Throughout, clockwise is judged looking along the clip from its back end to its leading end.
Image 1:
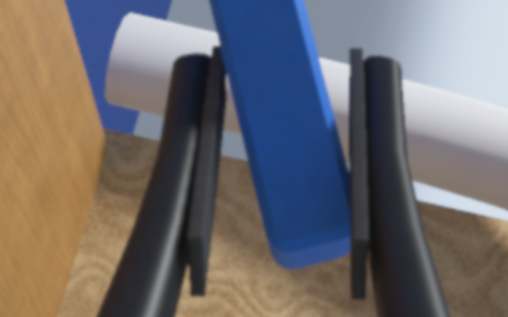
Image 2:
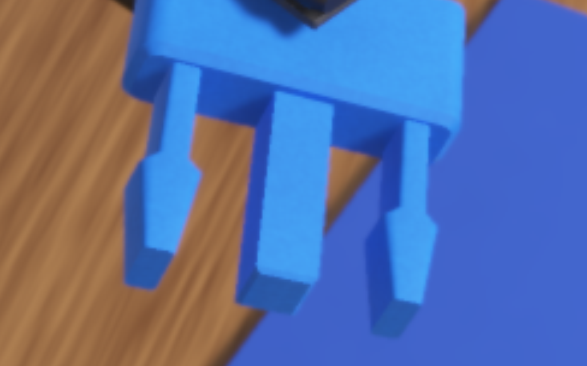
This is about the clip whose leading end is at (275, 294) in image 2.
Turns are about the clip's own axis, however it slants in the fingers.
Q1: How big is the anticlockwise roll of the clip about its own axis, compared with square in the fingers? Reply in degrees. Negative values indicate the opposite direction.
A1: 15
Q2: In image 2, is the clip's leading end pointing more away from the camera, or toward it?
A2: toward
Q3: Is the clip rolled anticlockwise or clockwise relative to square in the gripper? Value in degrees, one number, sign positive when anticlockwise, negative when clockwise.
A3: 15
